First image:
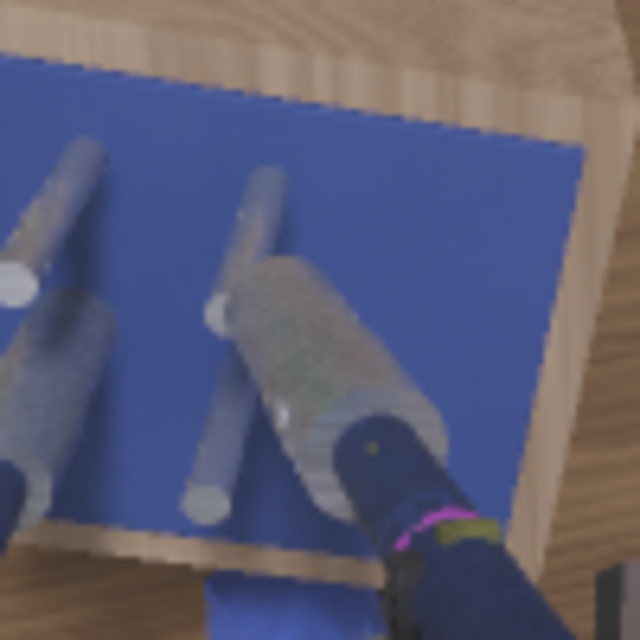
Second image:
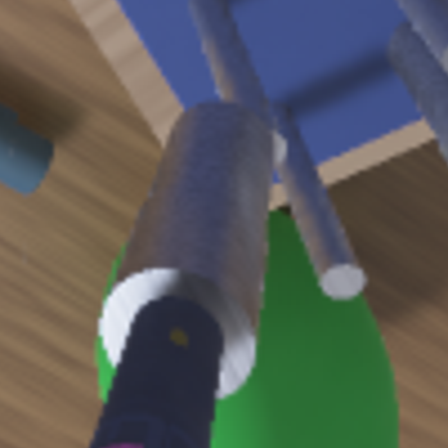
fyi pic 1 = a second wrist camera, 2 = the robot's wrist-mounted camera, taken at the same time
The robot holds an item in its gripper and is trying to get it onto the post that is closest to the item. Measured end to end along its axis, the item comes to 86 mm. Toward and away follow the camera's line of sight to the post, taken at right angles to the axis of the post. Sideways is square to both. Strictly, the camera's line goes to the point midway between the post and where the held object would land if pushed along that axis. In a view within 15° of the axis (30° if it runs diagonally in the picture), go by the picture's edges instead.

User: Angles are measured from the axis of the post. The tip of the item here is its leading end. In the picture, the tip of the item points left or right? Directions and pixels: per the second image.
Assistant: right
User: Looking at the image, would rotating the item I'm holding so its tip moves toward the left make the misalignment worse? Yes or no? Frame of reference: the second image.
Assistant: No
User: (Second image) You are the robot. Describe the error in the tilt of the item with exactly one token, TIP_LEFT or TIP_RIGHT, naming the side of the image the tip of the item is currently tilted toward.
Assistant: TIP_RIGHT
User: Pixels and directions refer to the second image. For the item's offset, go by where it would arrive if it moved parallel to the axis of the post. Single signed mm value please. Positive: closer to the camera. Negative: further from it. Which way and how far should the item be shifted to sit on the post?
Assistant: -5.1
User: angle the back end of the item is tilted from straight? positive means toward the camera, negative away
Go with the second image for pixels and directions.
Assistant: +16°
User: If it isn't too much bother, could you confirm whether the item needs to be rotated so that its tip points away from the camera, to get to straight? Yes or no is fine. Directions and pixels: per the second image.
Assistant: No
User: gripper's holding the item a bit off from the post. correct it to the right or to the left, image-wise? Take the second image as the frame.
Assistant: to the right
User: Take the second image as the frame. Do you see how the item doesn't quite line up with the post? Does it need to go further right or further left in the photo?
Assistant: It needs to go further right.
